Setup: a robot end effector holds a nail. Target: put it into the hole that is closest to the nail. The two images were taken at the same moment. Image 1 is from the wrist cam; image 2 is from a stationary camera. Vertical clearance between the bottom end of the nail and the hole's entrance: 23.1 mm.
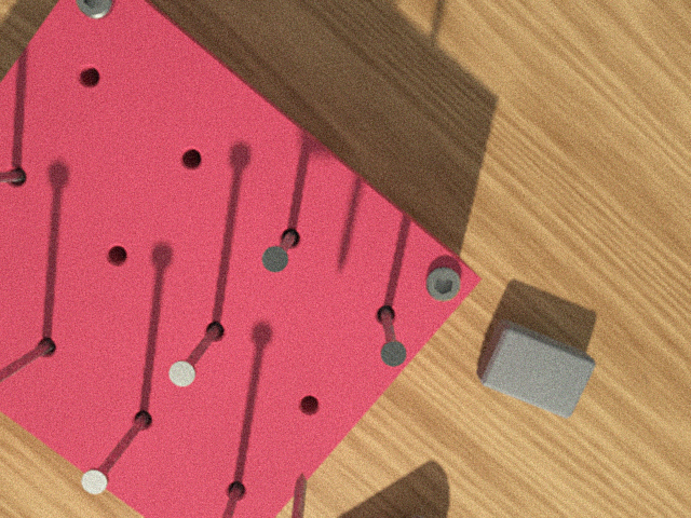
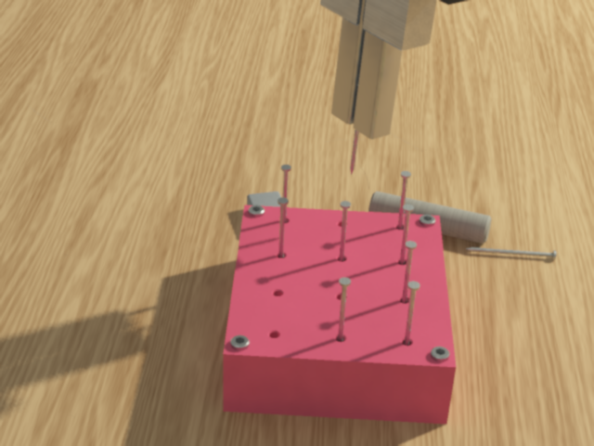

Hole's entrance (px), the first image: [309, 404]
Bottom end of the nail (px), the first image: [302, 473]
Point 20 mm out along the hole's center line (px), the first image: [302, 447]
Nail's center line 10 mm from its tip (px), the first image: [298, 507]
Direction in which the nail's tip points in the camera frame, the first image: [0.00, -0.23, 0.97]
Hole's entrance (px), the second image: [342, 223]
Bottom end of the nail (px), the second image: [351, 174]
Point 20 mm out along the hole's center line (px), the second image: [345, 183]
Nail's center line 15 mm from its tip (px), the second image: [355, 141]
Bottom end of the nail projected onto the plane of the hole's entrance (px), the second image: [347, 220]
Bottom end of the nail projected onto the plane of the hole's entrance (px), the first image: [310, 420]
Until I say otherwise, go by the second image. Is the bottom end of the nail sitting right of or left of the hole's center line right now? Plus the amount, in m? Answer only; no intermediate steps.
0.0023 m right
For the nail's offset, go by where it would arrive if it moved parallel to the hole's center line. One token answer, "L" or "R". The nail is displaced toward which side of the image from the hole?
R
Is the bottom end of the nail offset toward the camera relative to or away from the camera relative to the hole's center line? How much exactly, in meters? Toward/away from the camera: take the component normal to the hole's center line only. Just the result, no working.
0.0024 m away
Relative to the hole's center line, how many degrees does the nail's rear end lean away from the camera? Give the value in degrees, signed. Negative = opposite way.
3.2
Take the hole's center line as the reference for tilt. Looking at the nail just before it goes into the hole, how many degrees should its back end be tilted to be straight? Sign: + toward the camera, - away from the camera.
+3.2°
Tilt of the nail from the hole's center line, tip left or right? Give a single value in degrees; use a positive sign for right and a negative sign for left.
-2.6
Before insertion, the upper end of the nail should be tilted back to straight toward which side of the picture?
Left
